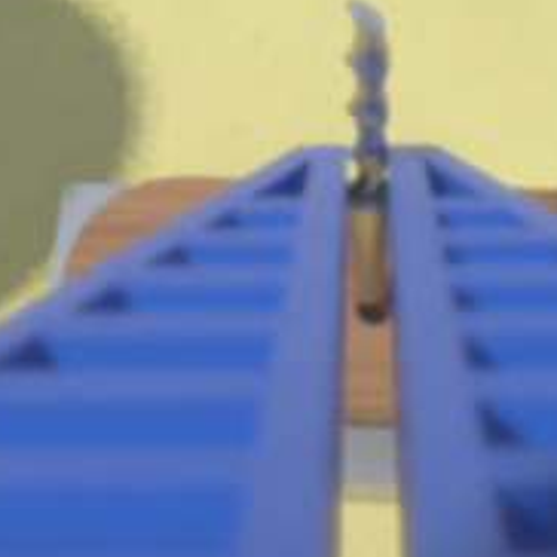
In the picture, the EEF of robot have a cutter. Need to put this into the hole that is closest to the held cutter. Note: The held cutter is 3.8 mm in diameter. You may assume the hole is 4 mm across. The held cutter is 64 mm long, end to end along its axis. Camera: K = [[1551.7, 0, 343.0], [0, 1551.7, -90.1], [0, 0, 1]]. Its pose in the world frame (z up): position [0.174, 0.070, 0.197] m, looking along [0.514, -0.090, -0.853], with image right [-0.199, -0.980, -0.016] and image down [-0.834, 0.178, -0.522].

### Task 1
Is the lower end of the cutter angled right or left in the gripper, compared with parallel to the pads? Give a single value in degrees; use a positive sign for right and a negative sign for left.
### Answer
0
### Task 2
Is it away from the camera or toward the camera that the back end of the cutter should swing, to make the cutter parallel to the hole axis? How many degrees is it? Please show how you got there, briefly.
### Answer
If it were straight, the cutter would be seen about 18° from end-on
It's seen about 18° from end-on
Its back end leans 18 - 18 = 0°
Answer: 0 deg
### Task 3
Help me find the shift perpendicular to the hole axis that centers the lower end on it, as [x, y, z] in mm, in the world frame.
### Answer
[-0.7, -0.6, 0.0]
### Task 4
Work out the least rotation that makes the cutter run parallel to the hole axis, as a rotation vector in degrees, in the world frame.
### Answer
[0, 0, 0]
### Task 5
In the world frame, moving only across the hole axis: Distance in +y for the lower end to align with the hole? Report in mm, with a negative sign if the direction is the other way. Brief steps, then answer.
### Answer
Move right ≈ 0.7 mm, along [-0.21, -0.98, 0.00]
Move away from the camera ≈ -0.5 mm, along [0.98, -0.21, 0.00]
y: 0.7 × -0.98 + -0.5 × -0.21 = -0.6 mm
Answer: -0.6
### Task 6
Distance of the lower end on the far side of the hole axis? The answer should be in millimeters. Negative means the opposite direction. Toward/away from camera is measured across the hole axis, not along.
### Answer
0.5
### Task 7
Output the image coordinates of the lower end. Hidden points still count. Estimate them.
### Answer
[368, 288]
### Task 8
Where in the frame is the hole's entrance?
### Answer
[374, 305]
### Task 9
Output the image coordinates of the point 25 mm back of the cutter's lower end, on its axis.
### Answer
[367, 205]
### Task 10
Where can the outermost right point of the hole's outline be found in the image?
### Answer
[392, 305]
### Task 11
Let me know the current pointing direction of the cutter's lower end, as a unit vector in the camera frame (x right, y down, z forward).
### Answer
[0.02, 0.52, 0.85]
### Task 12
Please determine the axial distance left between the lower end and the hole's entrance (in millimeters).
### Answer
4.5 mm
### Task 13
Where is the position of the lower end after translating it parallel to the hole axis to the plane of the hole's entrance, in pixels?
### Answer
[368, 301]
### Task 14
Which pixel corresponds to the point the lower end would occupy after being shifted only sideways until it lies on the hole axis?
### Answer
[374, 293]
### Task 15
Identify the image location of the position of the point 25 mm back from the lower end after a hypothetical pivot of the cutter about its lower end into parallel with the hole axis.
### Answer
[367, 205]
